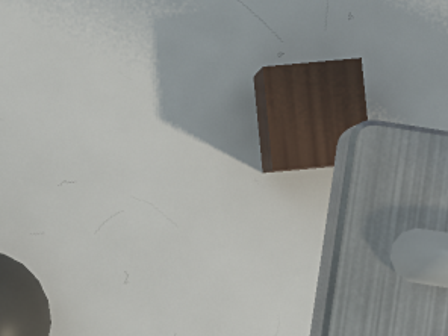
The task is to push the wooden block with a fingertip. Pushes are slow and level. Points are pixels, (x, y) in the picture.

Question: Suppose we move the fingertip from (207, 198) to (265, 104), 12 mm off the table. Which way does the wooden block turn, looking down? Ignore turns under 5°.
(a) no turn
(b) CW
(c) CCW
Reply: b
